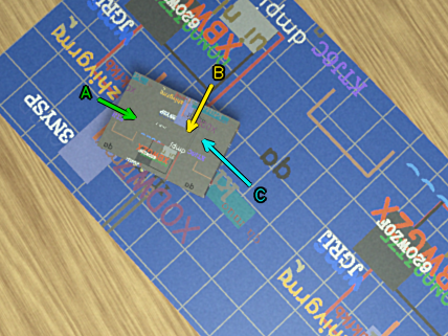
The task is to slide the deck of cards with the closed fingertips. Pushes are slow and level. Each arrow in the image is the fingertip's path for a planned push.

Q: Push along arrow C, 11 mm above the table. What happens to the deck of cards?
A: It slides, and turns counterclockwise by about 15° (seen from above).
